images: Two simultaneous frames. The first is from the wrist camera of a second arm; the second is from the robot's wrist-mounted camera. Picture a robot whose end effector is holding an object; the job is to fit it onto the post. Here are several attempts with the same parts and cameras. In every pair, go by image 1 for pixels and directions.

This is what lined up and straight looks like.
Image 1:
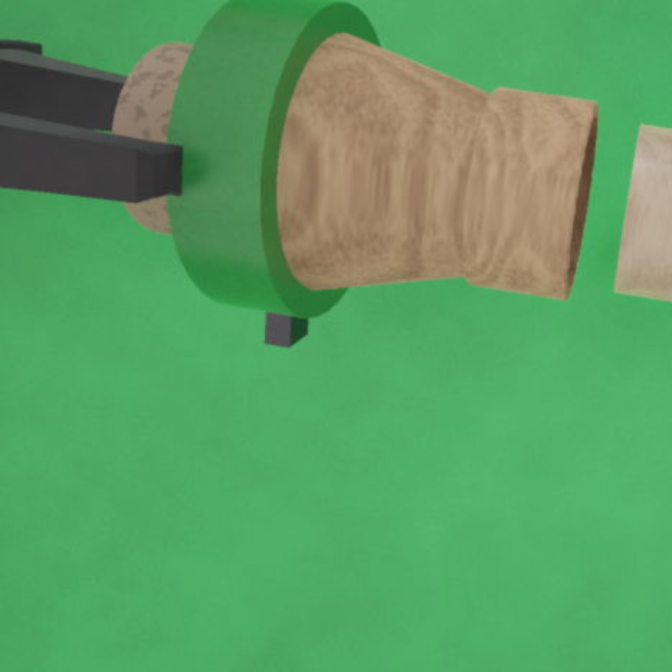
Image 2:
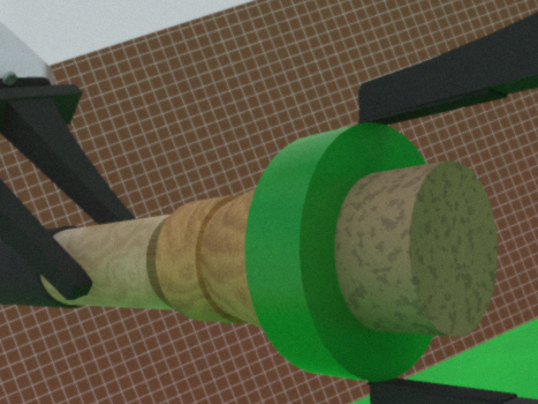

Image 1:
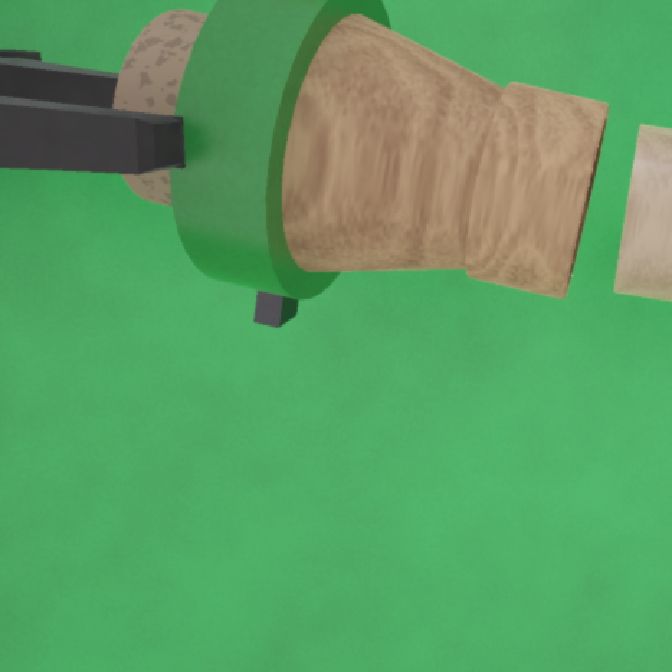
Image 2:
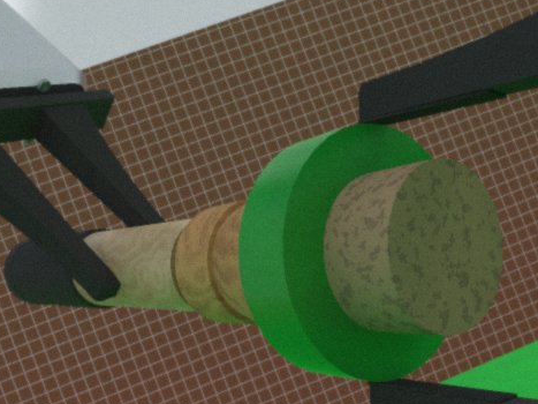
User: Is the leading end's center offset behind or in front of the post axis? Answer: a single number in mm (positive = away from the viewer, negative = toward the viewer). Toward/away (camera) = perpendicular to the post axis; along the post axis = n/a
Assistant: 0.1

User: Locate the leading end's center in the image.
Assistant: (587, 202)

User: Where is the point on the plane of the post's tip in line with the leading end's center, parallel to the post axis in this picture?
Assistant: (627, 208)
